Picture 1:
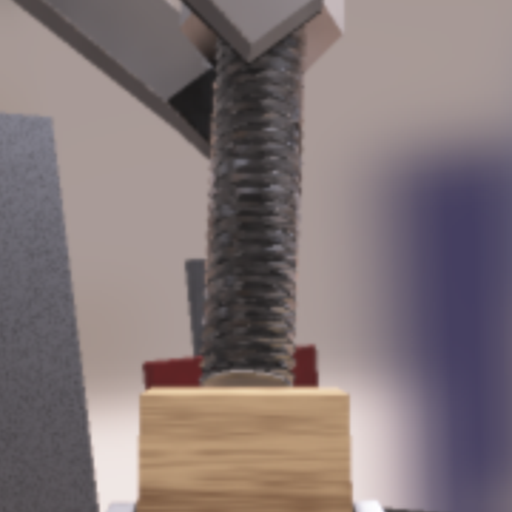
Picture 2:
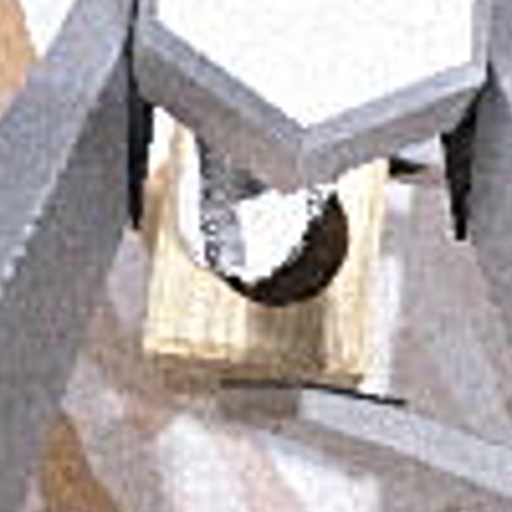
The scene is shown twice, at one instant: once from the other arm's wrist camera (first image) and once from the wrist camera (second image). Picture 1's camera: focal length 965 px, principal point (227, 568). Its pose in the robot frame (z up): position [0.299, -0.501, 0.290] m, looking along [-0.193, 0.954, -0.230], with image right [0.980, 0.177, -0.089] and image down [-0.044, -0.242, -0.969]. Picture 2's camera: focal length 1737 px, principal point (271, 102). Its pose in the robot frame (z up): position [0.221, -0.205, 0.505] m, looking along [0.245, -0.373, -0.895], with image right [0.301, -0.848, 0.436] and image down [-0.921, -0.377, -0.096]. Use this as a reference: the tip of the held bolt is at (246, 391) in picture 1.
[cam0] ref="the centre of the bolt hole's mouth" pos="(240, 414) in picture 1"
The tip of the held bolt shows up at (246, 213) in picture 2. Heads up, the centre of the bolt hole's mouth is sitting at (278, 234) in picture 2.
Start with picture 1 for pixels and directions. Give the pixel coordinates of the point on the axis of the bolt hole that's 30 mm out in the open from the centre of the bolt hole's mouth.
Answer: (240, 278)

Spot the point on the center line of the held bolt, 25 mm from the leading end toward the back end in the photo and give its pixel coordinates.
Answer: (251, 277)

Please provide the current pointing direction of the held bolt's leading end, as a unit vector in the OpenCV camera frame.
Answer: [-0.04, 0.99, -0.16]

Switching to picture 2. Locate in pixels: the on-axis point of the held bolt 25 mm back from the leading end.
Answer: (259, 169)

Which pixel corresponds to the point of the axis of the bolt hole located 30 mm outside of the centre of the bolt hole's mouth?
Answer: (280, 192)

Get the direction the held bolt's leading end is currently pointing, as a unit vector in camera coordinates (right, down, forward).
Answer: [-0.08, 0.29, 0.95]

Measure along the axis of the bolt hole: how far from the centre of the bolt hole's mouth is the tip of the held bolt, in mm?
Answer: 6.9 mm

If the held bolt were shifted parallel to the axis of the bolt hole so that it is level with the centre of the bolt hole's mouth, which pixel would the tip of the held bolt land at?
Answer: (247, 222)

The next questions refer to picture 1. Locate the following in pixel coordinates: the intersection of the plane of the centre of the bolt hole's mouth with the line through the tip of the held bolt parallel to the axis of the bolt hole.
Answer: (246, 423)

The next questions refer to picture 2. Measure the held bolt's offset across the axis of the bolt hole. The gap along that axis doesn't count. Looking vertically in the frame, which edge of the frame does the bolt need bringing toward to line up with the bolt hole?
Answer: The bottom edge

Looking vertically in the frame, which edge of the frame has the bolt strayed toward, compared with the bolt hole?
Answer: The top edge

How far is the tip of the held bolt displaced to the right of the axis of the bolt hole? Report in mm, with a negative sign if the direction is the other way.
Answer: -4.6

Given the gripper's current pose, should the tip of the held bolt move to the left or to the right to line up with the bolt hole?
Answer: right

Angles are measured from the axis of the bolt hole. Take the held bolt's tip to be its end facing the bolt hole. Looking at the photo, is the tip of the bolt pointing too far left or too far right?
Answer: It's pointing too far left.

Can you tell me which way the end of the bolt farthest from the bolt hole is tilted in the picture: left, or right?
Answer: Right

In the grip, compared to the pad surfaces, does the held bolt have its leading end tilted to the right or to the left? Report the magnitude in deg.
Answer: 4° left

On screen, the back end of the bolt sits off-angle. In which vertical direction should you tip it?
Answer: Down

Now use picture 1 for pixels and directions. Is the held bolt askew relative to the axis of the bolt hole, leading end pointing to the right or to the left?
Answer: left
